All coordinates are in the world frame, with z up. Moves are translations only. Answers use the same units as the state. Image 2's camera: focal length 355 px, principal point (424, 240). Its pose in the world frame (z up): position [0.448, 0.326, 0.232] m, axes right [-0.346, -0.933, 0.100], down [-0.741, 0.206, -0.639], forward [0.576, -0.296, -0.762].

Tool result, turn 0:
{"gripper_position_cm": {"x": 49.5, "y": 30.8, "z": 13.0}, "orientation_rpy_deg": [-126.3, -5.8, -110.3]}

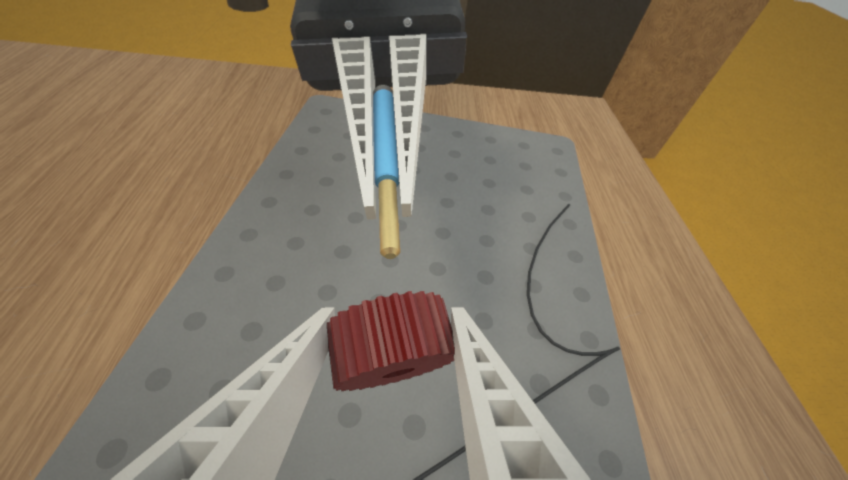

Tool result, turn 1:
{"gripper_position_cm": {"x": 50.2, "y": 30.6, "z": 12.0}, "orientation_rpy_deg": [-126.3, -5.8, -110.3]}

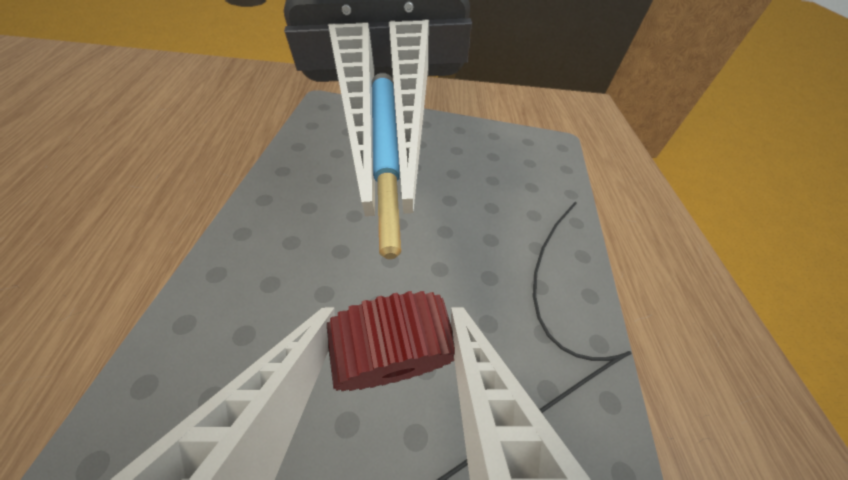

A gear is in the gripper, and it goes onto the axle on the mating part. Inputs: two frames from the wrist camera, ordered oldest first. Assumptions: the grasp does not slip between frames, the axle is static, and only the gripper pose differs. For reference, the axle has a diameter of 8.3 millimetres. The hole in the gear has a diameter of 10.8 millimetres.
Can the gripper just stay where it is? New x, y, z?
{"x": 50.2, "y": 30.6, "z": 12.0}
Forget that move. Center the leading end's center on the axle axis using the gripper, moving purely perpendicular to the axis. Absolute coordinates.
{"x": 50.1, "y": 30.4, "z": 12.3}
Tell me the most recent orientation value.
[-126.3, -5.8, -110.3]
